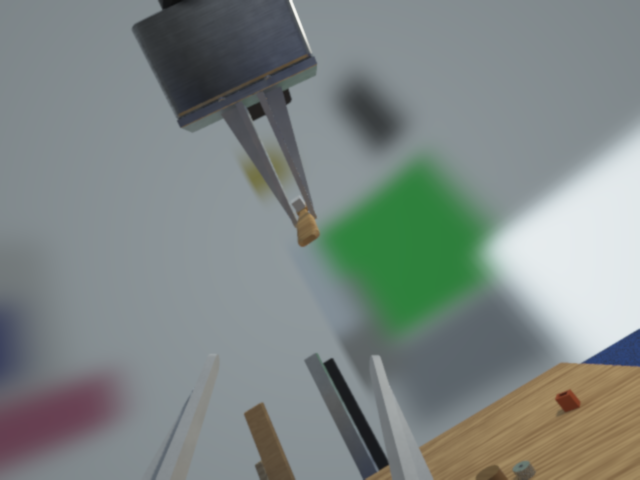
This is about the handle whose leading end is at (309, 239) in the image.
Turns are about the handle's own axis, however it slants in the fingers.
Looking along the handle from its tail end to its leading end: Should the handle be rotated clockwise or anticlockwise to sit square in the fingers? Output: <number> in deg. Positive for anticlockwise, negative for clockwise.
10
